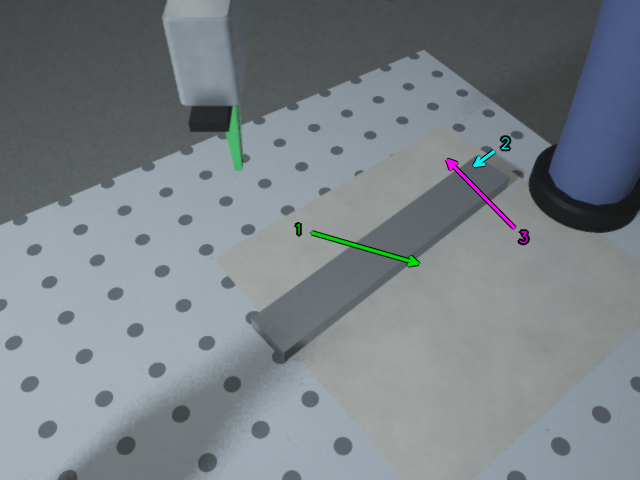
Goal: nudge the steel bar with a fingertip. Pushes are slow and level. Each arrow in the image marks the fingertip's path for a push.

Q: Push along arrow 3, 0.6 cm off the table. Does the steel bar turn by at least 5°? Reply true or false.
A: true
